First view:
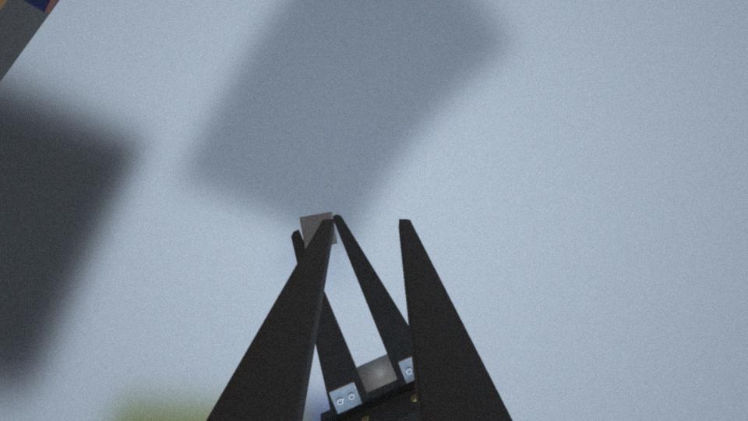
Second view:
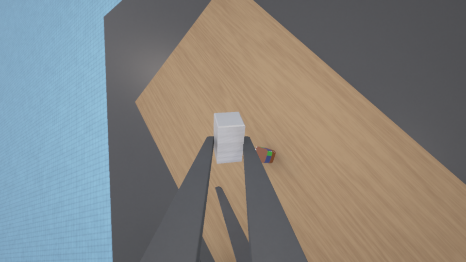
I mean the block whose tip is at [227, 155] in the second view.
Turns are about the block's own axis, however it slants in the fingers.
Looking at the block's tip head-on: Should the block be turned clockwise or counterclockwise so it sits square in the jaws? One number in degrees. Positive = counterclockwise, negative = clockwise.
12
